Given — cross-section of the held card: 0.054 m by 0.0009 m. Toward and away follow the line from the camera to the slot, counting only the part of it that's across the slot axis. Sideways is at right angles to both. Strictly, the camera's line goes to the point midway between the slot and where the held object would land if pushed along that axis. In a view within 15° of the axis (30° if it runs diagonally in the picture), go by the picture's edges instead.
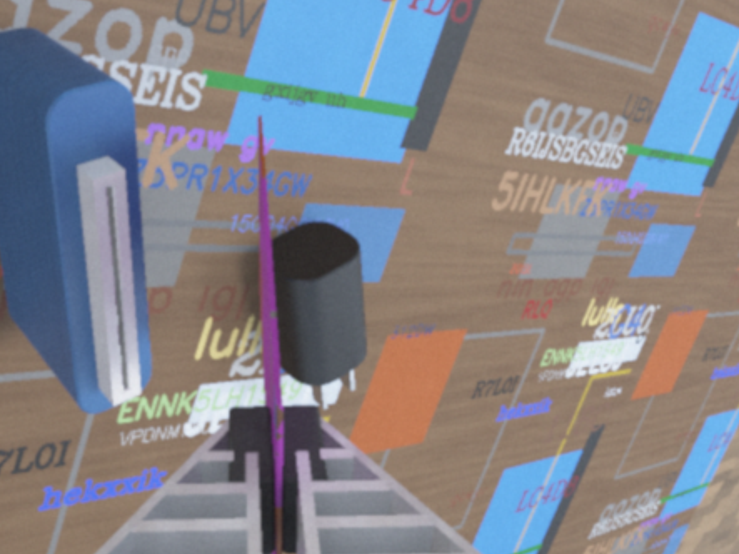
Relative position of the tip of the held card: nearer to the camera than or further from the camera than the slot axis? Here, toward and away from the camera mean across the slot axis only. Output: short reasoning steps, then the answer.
Leading end at (260, 216), slot at (118, 294)
Gap along the axis ≈ 2.8 mm
Pushed straight in, it lands at (253, 212)
Its miss has a component of 50.6 px further from the camera
Scale that way ≈ 3.14 px/mm
Offset = 50.6 / 3.14 = 16.1 mm
Answer: further
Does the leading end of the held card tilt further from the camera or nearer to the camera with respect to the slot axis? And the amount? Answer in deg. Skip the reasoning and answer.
further, 20 degrees
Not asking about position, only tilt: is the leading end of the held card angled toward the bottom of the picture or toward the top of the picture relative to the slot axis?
up
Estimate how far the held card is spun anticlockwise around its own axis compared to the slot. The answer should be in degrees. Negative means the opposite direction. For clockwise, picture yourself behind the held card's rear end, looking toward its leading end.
2
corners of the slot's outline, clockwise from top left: (107, 192), (113, 190), (128, 385), (123, 387)
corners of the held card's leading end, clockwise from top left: (257, 120), (261, 120), (263, 302), (259, 302)
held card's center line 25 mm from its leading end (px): (264, 283)
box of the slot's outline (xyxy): [107, 190, 128, 387]
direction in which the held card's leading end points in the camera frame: [-0.01, -0.50, 0.87]
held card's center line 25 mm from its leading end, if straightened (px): (329, 265)
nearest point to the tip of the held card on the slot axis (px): (124, 301)
